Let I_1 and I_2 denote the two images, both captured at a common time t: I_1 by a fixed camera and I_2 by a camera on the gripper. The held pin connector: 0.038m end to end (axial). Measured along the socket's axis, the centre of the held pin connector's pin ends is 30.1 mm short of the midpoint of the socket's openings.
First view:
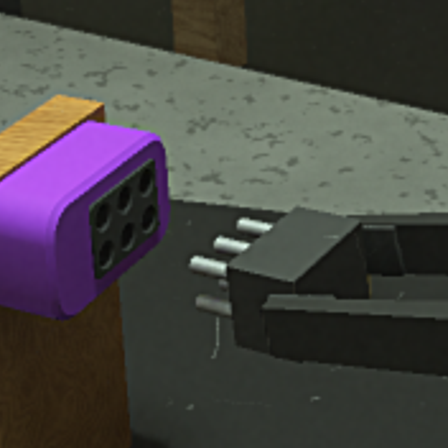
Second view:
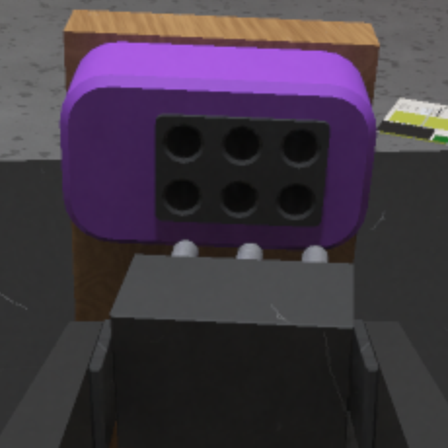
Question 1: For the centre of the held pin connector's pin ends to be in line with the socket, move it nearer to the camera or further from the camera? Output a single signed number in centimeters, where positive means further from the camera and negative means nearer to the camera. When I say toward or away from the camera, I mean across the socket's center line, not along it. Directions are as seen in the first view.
-0.66

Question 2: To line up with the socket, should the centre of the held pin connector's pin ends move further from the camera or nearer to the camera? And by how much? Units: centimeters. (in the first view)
0.66 cm nearer

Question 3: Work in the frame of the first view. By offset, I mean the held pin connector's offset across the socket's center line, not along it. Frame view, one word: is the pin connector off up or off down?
down

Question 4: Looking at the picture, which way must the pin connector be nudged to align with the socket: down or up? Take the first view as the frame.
Up

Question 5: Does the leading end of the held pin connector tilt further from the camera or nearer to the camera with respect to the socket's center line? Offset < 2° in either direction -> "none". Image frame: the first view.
further

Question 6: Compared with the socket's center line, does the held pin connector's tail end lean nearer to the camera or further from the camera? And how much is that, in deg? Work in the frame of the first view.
6° nearer

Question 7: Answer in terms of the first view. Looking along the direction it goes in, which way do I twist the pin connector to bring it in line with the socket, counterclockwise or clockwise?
Twist it 3° clockwise.

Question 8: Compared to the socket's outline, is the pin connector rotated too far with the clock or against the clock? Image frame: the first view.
against
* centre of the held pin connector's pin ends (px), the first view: [221, 263]
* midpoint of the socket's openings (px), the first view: [126, 218]
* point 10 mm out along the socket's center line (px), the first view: [155, 224]
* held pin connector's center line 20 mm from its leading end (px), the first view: [279, 277]
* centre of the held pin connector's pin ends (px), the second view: [249, 283]
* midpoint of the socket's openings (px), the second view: [240, 173]
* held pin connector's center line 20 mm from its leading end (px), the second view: [240, 335]
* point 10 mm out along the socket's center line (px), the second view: [240, 193]
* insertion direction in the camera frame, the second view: [0.00, -0.53, 0.85]
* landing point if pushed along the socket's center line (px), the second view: [248, 214]
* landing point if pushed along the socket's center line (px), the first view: [132, 243]

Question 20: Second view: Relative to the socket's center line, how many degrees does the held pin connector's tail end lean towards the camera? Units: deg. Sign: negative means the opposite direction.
3
